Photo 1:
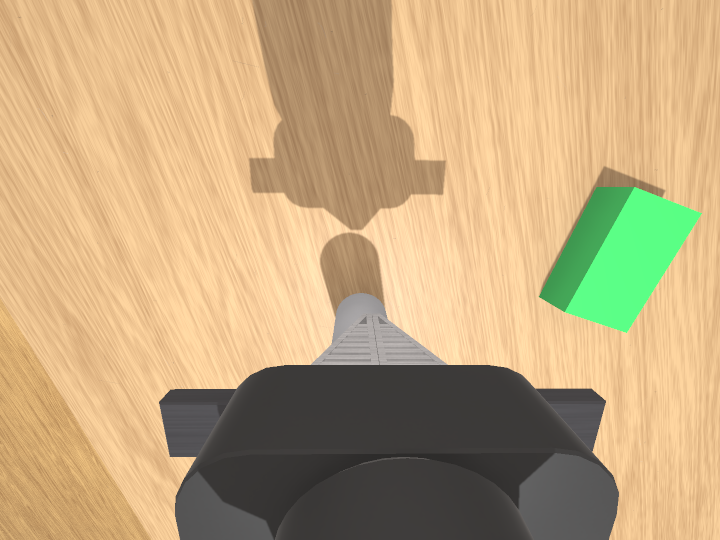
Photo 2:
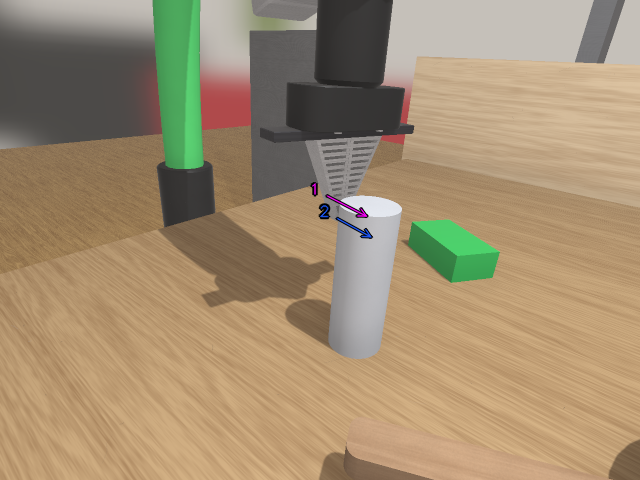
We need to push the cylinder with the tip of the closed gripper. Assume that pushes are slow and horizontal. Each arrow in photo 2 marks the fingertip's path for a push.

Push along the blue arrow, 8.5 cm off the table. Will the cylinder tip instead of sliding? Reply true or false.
true
